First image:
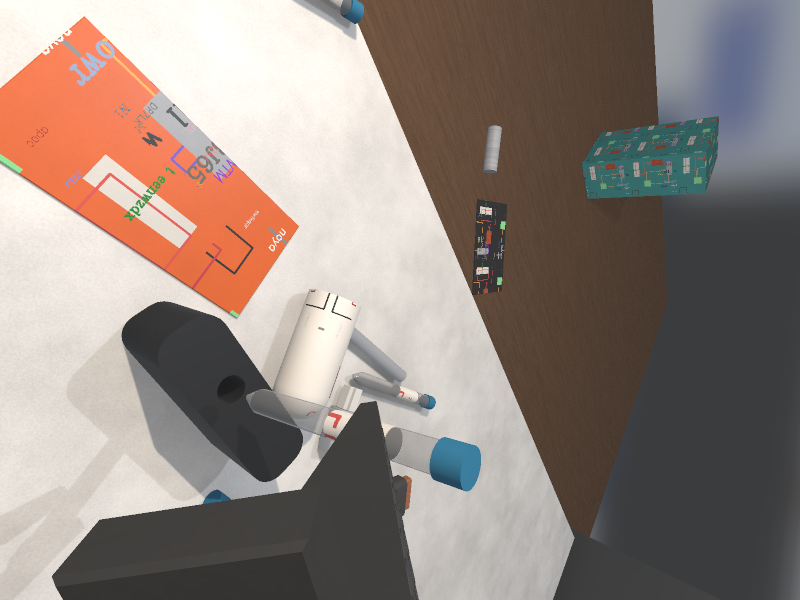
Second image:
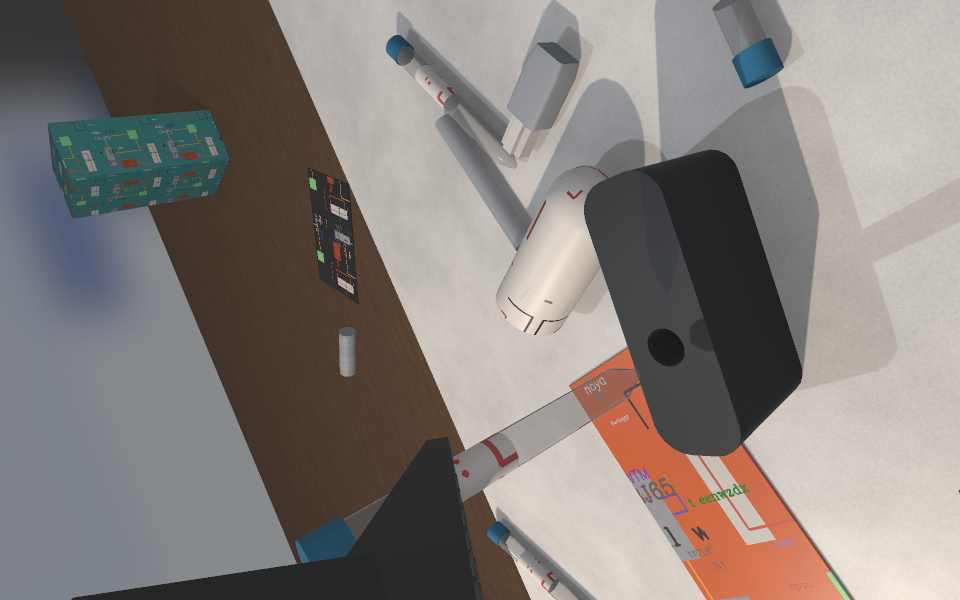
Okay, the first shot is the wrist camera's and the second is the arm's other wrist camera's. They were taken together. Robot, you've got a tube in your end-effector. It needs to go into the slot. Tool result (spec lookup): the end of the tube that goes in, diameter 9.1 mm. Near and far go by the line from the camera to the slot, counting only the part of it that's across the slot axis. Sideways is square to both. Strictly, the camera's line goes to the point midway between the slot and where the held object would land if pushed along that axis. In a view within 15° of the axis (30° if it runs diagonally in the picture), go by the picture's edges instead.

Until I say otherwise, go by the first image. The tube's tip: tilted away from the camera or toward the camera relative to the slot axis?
Toward
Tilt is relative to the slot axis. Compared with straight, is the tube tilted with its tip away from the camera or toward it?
It's tilted with its tip toward the camera.
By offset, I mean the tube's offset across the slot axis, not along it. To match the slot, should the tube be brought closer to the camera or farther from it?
Farther
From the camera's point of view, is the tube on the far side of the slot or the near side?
The near side
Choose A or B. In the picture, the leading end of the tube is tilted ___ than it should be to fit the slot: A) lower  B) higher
A
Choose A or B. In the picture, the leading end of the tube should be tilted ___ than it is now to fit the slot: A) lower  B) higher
B
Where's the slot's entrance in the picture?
[231, 389]
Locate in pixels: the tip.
[248, 397]
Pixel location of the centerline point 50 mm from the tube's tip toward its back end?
[341, 426]
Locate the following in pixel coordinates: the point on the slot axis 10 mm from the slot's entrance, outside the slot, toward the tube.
[243, 395]
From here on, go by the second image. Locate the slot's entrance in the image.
[665, 347]
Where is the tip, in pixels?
[637, 372]
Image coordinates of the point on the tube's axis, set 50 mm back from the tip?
[495, 457]
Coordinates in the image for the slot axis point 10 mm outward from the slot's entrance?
[646, 359]
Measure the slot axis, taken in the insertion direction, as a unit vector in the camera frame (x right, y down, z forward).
[0.73, -0.29, 0.62]
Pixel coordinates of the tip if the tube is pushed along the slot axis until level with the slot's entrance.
[667, 352]
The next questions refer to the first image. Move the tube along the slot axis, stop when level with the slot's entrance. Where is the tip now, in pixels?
[229, 386]
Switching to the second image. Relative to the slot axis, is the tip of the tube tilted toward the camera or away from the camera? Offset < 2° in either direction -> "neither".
Toward
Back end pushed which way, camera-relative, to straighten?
Toward the camera.
